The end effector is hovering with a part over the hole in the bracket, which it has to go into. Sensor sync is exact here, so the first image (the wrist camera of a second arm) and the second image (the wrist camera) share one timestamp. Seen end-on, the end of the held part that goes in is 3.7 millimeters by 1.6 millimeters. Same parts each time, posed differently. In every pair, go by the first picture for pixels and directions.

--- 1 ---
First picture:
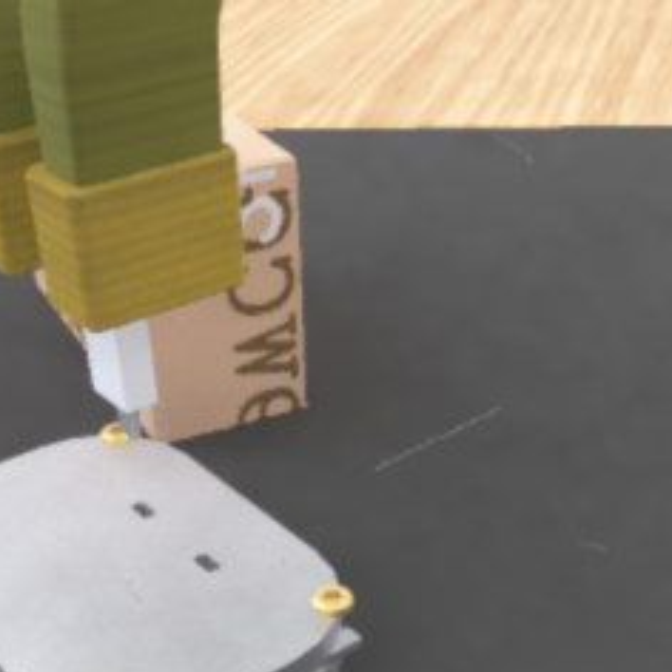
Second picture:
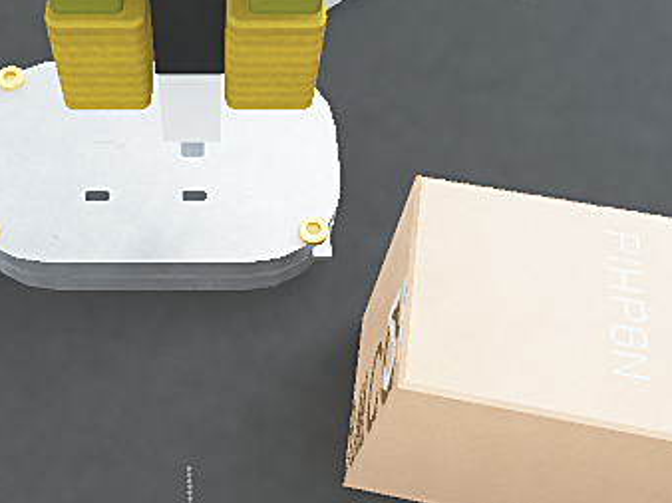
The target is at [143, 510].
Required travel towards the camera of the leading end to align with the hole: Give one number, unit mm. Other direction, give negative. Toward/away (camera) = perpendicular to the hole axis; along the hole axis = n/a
0.0
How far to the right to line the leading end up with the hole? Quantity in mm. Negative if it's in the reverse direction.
0.0
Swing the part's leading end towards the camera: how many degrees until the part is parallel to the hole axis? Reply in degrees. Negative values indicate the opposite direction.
0.0
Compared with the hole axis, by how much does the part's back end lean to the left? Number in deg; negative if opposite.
0.0
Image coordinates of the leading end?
[131, 433]

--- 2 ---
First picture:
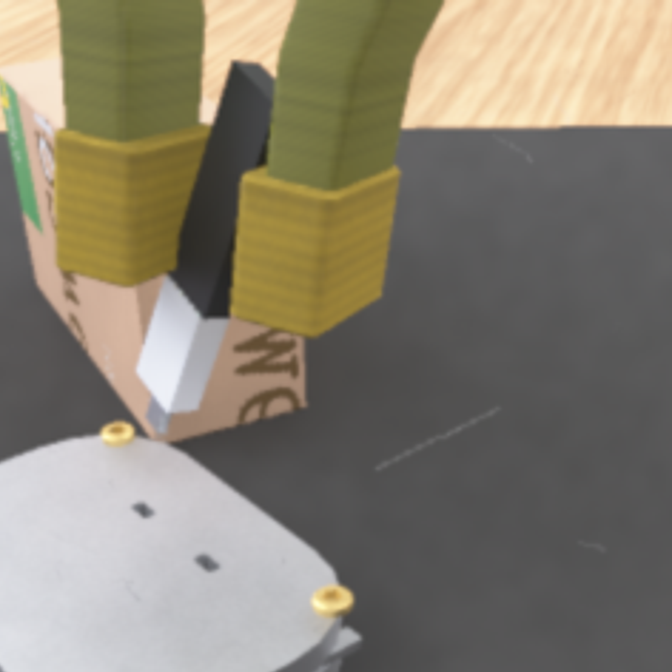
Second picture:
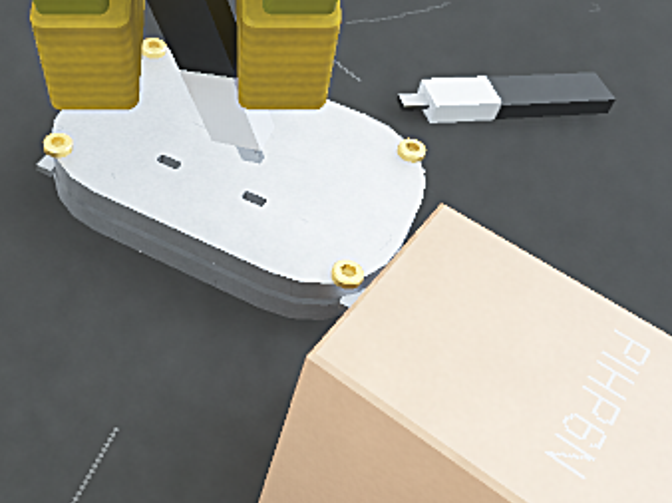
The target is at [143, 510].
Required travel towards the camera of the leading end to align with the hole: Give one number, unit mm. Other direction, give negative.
1.5
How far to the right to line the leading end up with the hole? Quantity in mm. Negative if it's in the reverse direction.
-3.4
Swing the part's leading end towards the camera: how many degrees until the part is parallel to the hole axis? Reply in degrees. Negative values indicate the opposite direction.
10.0
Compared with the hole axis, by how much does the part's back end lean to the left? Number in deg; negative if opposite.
-21.0
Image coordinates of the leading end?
[155, 424]

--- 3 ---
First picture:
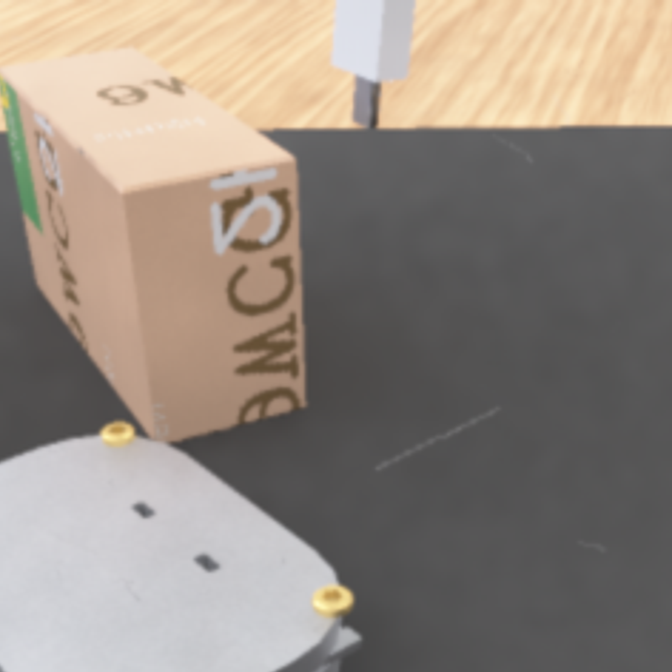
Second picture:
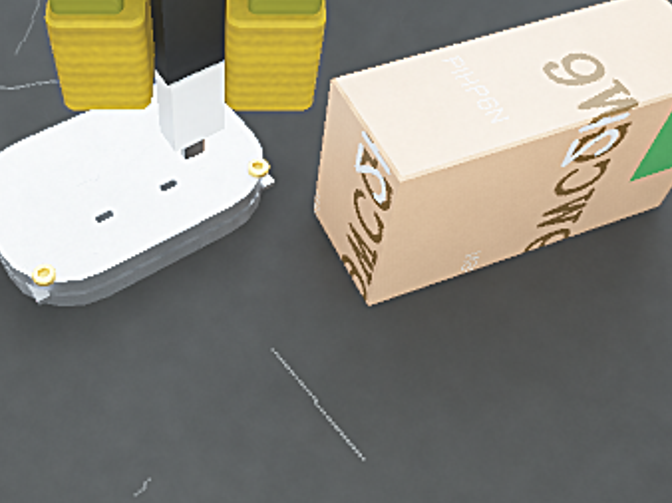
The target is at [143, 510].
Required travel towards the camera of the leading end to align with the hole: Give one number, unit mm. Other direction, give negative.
8.3
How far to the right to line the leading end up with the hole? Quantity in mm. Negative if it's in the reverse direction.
-32.9
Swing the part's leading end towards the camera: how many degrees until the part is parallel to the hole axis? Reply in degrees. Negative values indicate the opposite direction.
-1.2
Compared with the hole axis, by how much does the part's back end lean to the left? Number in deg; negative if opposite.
-5.4
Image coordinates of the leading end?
[364, 124]

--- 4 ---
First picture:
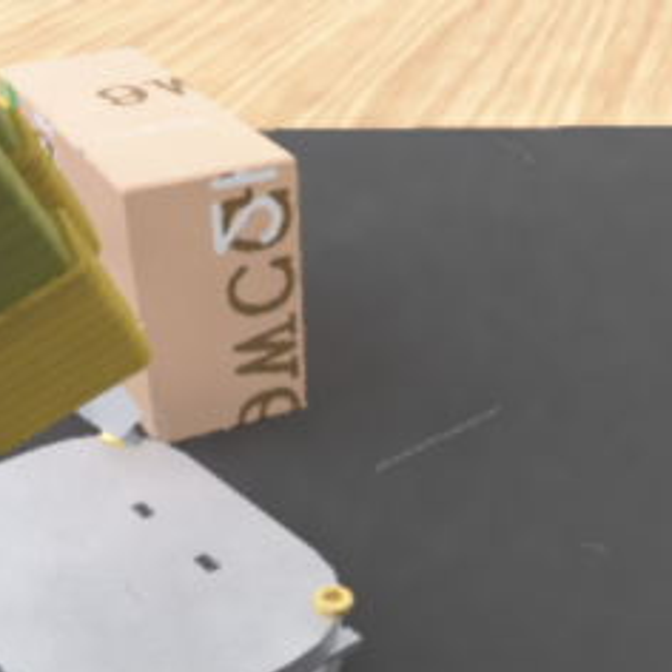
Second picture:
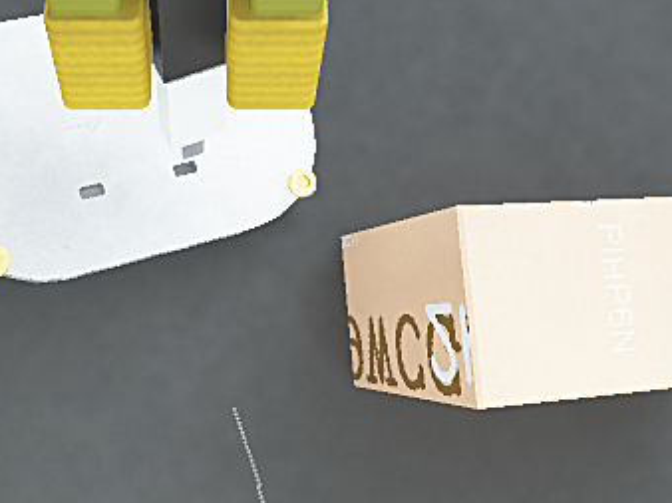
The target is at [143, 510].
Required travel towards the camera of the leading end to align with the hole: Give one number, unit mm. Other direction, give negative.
-1.3
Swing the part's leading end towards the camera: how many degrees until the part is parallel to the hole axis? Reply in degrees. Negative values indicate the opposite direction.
17.7
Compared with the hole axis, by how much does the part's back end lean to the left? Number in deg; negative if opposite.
21.8
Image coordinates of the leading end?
[132, 440]

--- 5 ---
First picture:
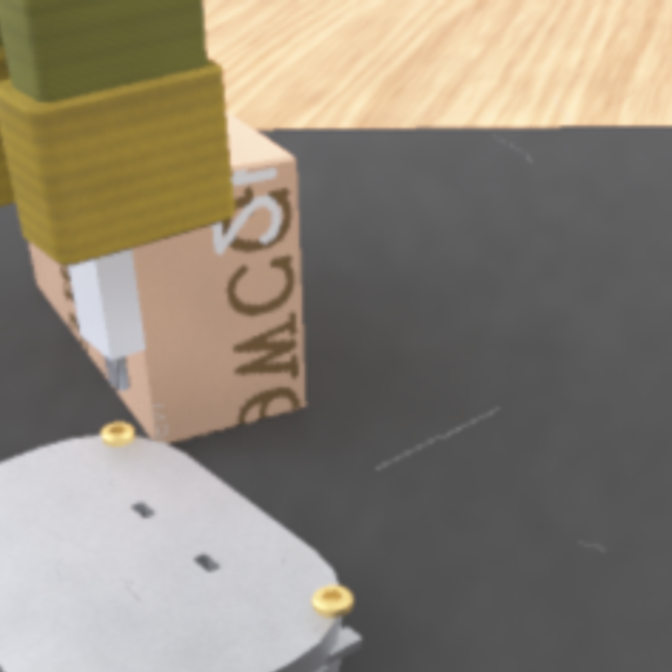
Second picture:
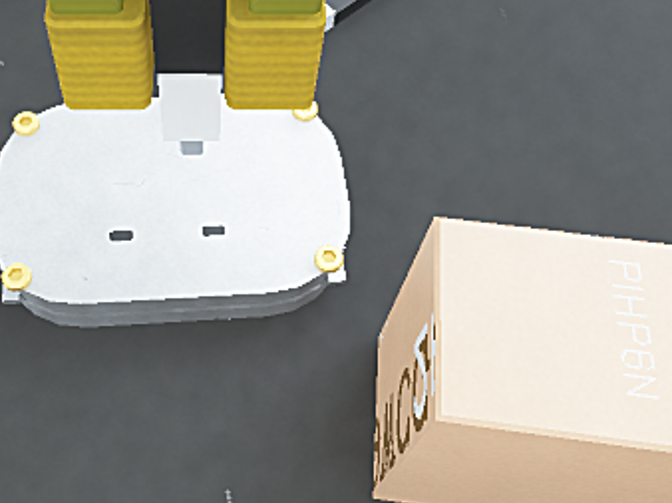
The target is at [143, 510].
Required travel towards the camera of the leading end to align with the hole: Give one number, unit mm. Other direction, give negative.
-4.0
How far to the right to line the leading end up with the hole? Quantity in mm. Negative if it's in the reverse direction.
0.6
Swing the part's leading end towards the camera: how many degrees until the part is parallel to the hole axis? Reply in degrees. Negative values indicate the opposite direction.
0.0
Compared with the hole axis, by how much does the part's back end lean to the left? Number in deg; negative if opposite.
0.0
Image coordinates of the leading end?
[119, 384]
